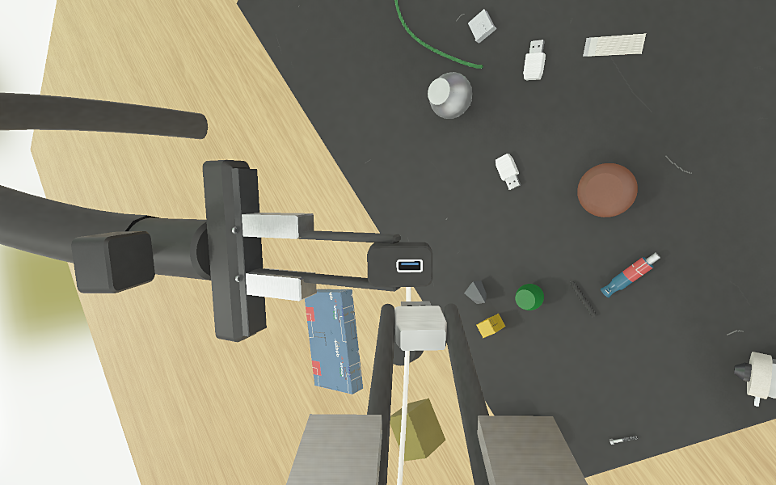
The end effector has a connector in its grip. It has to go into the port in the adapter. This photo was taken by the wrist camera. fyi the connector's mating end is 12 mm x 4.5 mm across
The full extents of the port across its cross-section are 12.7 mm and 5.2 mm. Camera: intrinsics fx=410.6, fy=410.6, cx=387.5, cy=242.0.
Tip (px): [415, 306]
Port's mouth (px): [409, 265]
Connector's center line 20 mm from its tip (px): [419, 323]
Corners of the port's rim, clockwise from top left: [398, 261], [420, 261], [420, 270], [398, 270]
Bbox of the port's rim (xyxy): [398, 261, 420, 270]
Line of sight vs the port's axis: 11°
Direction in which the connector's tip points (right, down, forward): [0.00, -0.15, 0.99]
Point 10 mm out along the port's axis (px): [410, 269]
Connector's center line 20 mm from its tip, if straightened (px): [417, 322]
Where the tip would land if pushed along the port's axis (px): [411, 271]
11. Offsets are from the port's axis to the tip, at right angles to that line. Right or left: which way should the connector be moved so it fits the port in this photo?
left
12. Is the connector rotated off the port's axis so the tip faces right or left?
Left
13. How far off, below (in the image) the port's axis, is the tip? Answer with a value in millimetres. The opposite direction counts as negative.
3.3
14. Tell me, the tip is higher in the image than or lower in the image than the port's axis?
Lower
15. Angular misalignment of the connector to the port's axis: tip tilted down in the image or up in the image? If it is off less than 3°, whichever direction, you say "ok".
ok
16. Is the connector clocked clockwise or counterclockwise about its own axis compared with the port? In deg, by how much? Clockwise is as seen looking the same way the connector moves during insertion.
0°
